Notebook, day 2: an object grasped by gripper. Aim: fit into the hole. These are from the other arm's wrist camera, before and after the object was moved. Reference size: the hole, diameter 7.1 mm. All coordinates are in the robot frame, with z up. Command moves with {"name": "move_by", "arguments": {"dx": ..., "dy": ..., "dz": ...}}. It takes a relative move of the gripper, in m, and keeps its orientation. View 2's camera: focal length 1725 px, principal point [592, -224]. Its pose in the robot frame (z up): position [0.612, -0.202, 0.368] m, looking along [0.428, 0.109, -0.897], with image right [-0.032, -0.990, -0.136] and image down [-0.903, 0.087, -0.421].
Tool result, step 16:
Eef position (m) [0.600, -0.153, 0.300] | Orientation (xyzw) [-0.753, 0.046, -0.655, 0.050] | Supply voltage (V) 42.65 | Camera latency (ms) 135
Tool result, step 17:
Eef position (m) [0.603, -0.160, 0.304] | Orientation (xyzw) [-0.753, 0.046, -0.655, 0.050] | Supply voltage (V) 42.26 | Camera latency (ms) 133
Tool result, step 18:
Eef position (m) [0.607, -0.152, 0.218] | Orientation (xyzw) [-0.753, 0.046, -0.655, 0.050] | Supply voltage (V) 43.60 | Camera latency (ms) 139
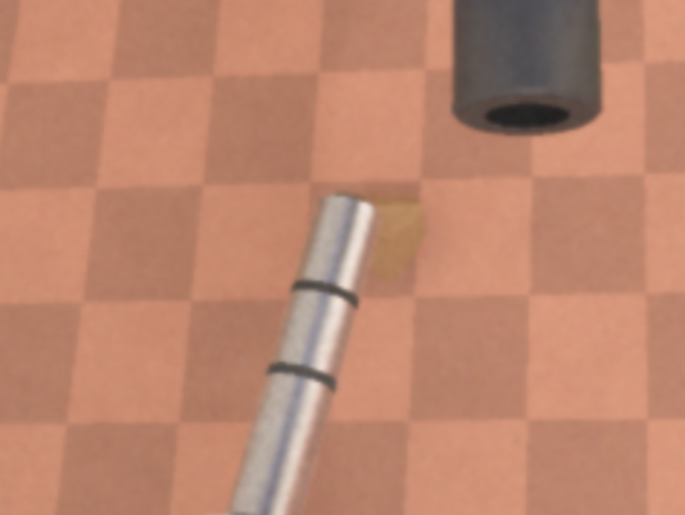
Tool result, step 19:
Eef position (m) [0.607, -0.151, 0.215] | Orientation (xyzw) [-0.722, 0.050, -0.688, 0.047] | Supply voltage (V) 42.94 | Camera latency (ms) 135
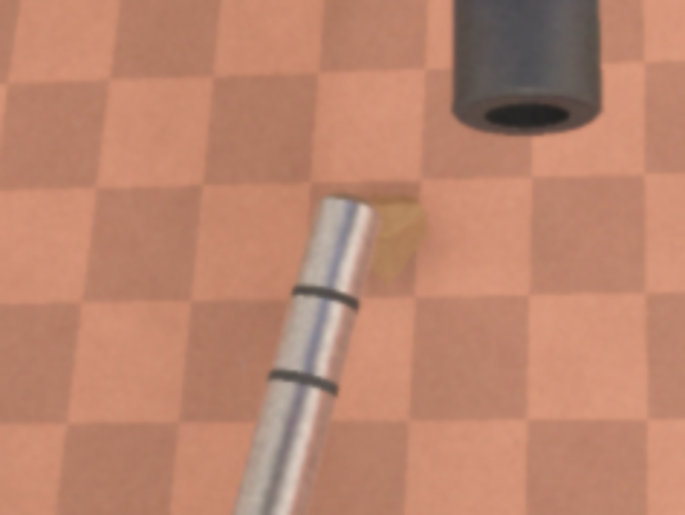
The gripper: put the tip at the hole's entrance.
{"name": "move_by", "arguments": {"dx": 0.002, "dy": -0.020, "dz": 0.021}}
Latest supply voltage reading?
42.94 V
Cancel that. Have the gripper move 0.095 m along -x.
{"name": "move_by", "arguments": {"dx": -0.095, "dy": 0.000, "dz": 0.000}}
